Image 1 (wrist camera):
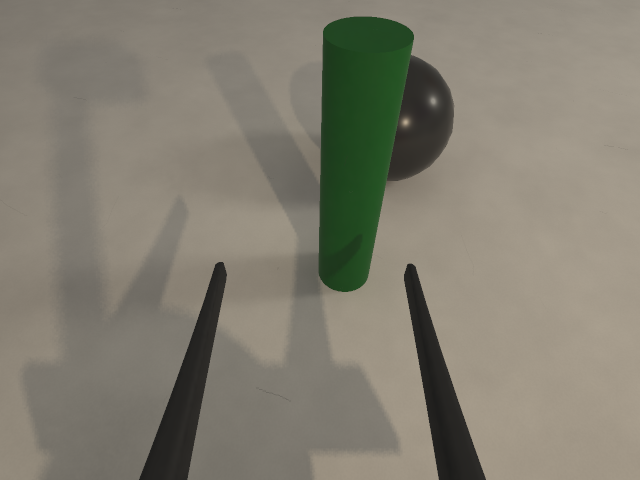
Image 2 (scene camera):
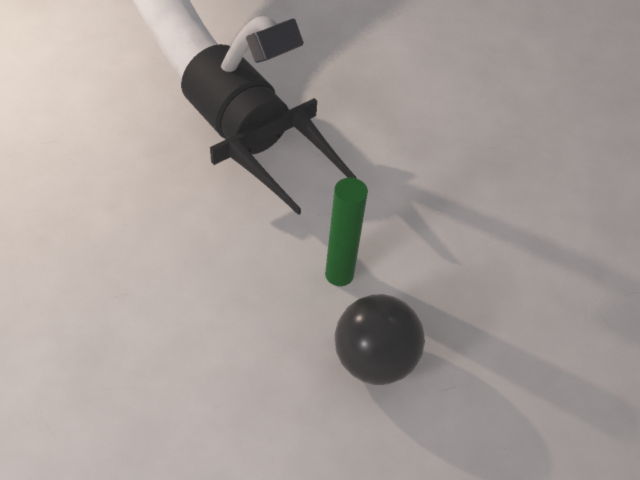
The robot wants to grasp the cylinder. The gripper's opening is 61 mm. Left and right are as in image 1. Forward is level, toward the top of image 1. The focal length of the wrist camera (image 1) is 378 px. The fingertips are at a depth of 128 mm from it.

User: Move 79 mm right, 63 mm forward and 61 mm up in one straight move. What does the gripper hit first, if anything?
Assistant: The cylinder

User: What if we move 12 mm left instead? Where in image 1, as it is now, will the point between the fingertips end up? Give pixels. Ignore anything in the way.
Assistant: [281, 269]

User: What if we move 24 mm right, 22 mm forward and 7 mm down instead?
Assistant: [377, 235]

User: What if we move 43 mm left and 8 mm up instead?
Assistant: [182, 253]

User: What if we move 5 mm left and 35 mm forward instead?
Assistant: [303, 198]

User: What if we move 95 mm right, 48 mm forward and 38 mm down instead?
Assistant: [506, 238]

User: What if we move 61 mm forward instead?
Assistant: [316, 158]

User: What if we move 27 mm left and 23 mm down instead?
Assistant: [245, 304]

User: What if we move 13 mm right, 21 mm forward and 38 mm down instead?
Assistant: [343, 282]
